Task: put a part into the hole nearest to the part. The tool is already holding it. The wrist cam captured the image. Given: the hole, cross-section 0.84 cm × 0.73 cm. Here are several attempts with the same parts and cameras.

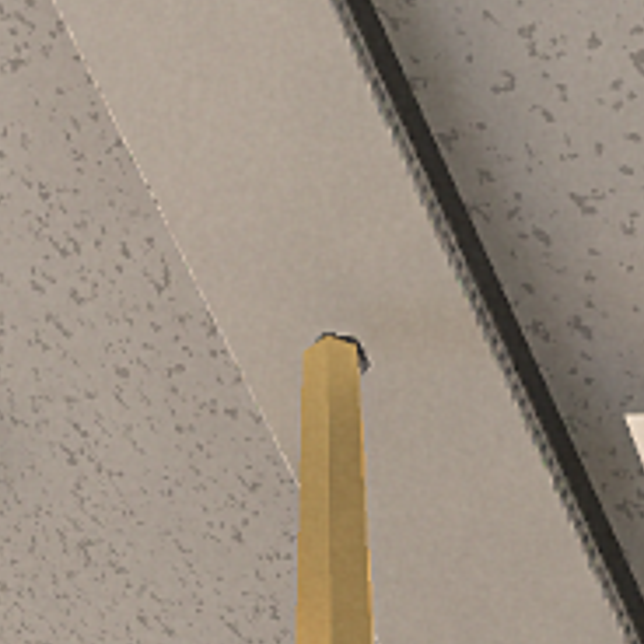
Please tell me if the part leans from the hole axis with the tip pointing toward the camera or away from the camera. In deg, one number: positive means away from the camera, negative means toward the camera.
-7
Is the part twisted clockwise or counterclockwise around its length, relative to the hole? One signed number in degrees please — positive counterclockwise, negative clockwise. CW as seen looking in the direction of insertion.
-17
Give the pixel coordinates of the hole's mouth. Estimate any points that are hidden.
[337, 363]
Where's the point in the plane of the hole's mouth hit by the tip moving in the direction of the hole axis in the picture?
[336, 330]
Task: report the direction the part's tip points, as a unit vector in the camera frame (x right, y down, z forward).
[0.02, -0.36, 0.93]

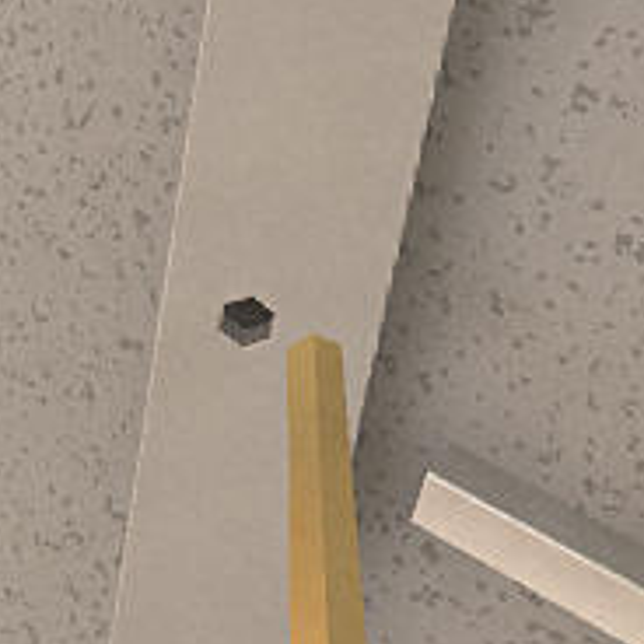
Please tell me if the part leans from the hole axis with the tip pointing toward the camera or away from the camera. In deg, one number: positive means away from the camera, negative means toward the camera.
0
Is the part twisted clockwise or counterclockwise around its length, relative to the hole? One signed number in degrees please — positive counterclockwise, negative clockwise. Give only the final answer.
+13
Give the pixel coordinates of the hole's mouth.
[247, 323]
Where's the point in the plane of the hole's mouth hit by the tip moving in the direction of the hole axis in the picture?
[315, 264]
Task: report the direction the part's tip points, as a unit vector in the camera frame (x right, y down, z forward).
[-0.01, -0.36, 0.93]
